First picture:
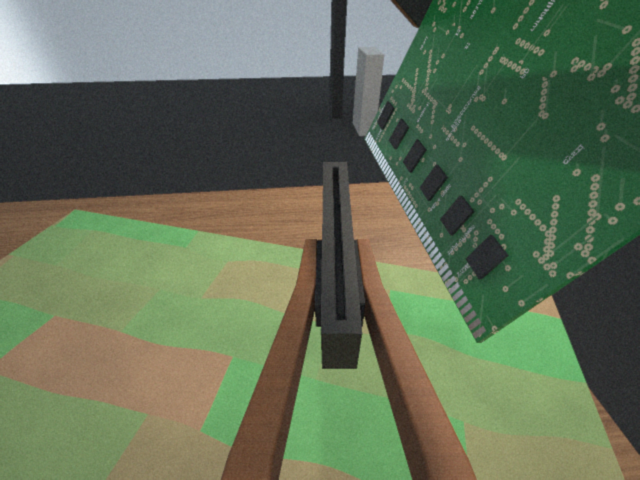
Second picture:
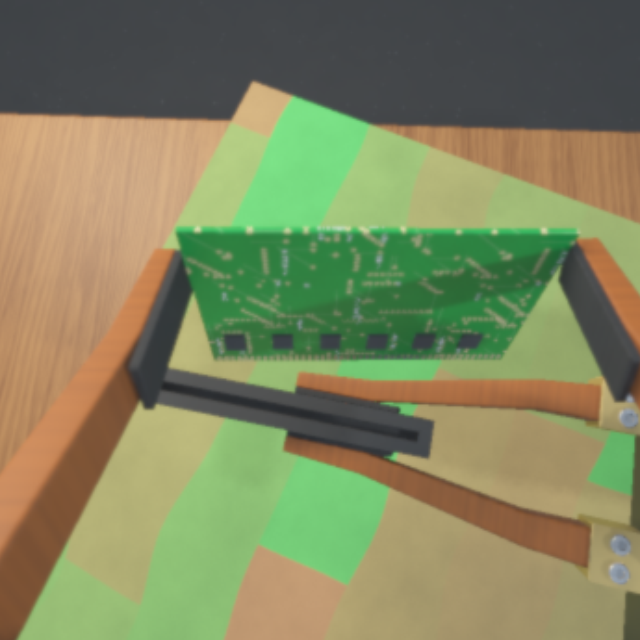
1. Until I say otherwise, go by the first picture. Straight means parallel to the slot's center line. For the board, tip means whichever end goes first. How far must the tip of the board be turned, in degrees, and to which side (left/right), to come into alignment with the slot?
21 degrees, right

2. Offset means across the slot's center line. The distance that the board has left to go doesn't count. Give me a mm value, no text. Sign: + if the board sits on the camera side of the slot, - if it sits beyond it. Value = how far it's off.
17

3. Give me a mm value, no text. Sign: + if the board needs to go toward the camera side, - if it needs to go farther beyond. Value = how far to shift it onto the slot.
-17

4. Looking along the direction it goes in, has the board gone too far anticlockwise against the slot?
Yes

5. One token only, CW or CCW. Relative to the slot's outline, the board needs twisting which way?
CW

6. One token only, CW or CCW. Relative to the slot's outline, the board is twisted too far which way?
CCW

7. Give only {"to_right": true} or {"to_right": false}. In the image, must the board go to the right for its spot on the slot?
{"to_right": false}

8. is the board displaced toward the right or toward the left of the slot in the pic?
toward the right

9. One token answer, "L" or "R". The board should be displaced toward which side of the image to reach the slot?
L

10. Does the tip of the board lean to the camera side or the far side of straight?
It leans to the camera side, by 5°.
